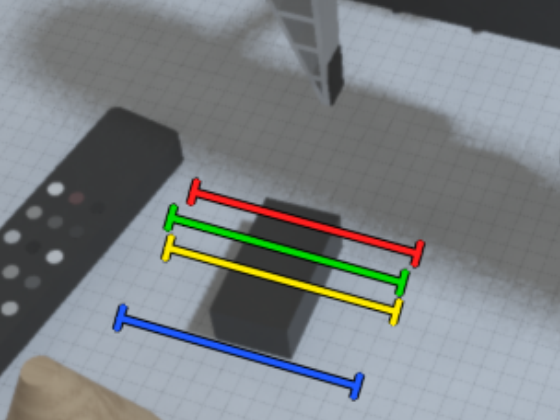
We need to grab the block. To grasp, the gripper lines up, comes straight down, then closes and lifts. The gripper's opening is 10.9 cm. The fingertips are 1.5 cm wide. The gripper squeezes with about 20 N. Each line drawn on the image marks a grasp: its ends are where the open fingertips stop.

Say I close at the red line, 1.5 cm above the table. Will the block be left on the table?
No
